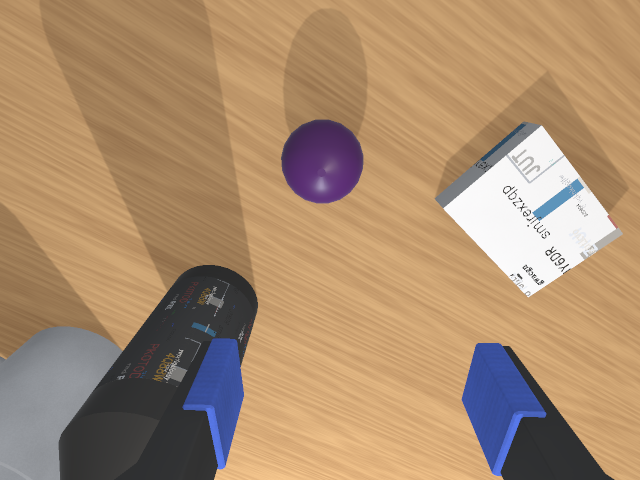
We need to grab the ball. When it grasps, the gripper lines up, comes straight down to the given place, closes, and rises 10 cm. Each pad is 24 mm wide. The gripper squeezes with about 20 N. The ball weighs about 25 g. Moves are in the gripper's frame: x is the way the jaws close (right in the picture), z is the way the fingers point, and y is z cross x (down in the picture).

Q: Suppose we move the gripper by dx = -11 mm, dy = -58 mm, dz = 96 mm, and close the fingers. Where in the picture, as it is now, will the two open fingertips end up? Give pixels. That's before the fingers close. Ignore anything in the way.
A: [251, 145] and [398, 146]

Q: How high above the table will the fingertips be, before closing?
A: 19 mm

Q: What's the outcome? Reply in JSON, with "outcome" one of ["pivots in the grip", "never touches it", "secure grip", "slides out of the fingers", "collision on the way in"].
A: {"outcome": "secure grip"}

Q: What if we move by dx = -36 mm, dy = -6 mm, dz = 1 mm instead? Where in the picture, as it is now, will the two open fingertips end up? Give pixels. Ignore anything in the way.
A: [132, 352] and [360, 356]

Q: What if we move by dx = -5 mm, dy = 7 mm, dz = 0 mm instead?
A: [229, 382] and [449, 386]

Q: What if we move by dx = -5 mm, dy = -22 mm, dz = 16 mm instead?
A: [231, 288] and [447, 291]

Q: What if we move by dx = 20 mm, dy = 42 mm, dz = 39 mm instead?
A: [306, 370] and [461, 373]
